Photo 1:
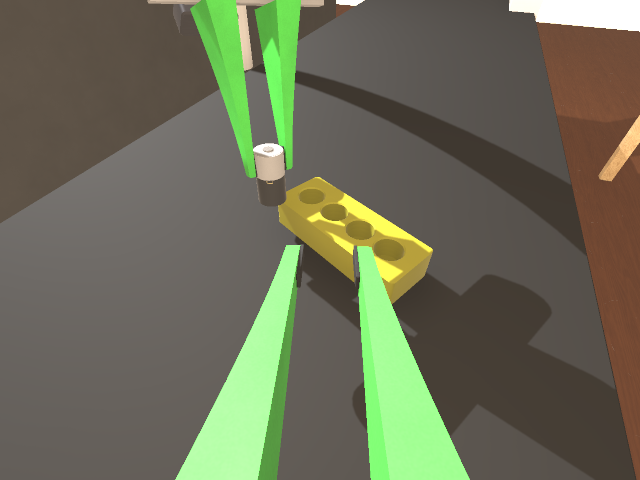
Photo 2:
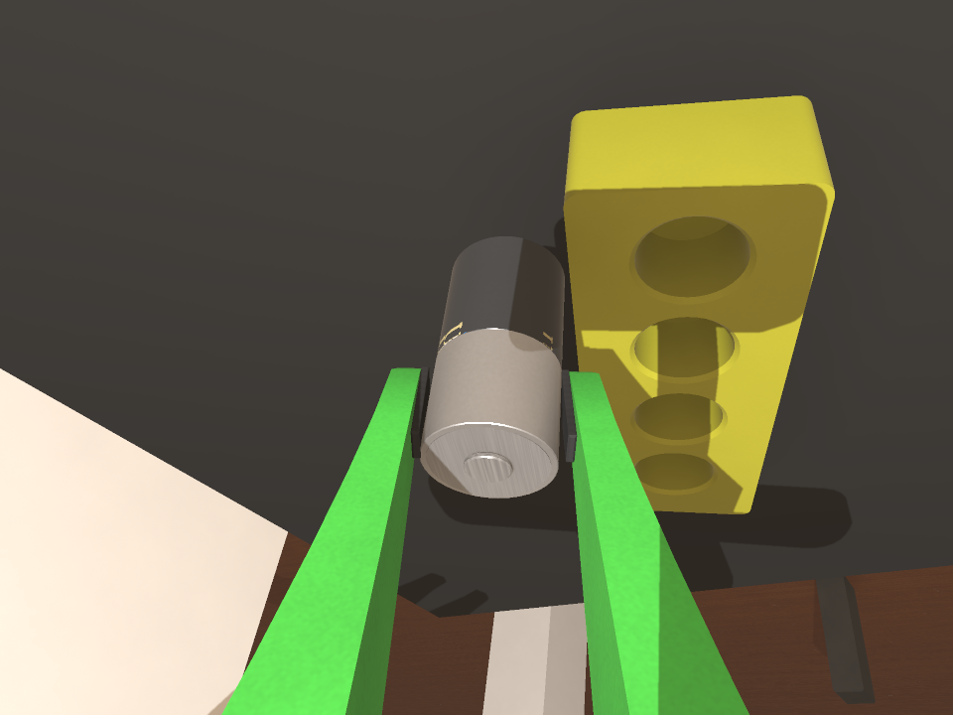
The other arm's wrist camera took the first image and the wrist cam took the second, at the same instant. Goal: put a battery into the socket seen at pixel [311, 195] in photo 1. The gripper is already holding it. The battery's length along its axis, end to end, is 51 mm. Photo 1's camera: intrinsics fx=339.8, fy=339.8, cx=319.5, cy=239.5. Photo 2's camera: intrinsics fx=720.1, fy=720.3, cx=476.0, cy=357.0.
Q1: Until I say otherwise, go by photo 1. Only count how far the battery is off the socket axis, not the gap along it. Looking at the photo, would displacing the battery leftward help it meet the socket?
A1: No
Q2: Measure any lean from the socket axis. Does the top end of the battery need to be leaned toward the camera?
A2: Yes
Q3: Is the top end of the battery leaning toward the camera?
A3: No
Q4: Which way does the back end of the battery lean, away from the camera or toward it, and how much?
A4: Away from the camera, 3 degrees.
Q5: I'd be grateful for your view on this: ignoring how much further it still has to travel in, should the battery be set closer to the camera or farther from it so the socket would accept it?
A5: farther
